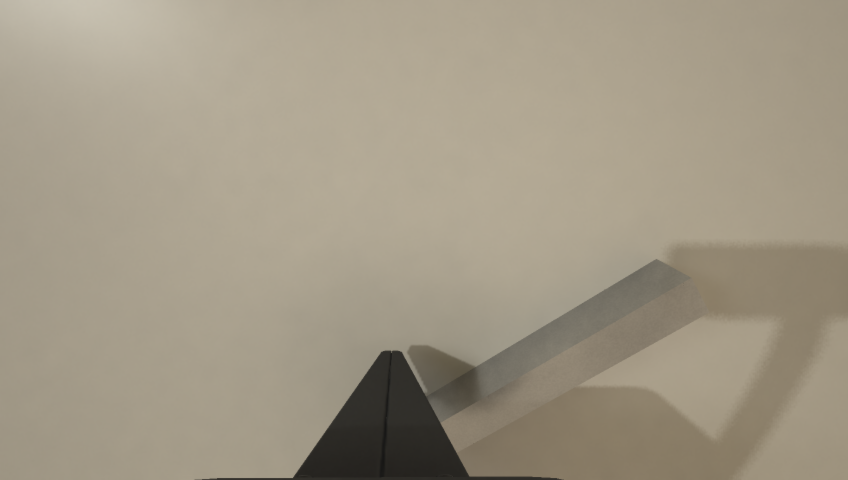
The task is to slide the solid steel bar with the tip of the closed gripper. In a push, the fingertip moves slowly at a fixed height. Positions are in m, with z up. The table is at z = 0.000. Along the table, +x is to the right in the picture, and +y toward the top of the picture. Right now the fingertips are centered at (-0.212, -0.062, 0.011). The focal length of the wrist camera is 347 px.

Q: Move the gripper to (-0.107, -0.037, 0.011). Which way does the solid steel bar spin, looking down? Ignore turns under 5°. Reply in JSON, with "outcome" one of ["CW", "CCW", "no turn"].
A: {"outcome": "CW"}

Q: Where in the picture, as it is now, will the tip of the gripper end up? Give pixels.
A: (667, 295)

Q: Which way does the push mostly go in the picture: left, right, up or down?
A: right
